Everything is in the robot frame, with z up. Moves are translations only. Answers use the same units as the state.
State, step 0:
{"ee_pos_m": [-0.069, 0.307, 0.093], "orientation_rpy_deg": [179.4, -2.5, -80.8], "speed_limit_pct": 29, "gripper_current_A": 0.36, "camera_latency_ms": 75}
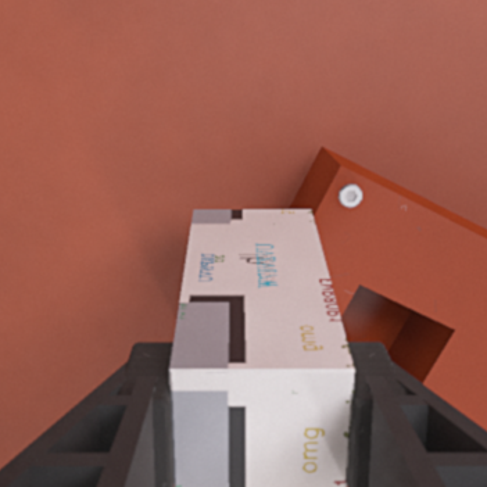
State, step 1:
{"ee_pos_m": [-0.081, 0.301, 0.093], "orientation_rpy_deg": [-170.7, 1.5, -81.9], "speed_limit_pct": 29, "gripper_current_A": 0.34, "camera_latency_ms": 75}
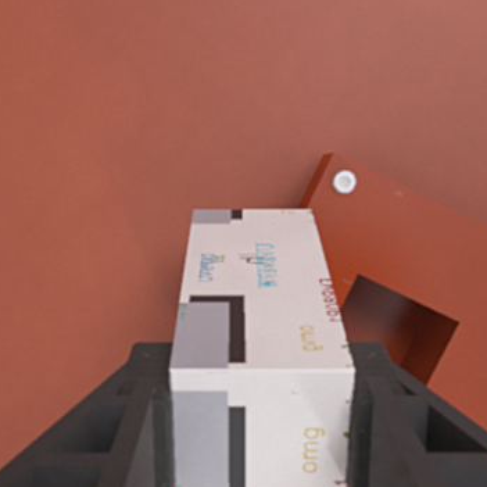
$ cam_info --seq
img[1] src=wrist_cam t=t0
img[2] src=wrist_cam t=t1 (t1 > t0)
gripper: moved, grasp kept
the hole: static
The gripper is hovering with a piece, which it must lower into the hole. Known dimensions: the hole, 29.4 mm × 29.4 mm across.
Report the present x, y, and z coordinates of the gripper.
[-0.081, 0.301, 0.093]
